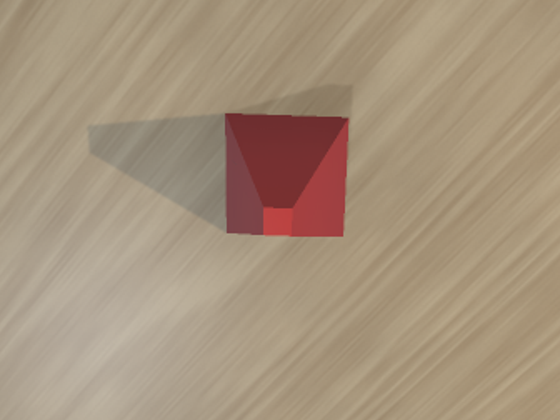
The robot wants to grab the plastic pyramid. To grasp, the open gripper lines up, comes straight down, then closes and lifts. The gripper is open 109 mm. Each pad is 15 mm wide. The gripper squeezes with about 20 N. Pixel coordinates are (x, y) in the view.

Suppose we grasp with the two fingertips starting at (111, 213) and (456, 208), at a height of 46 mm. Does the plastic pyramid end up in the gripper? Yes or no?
Yes
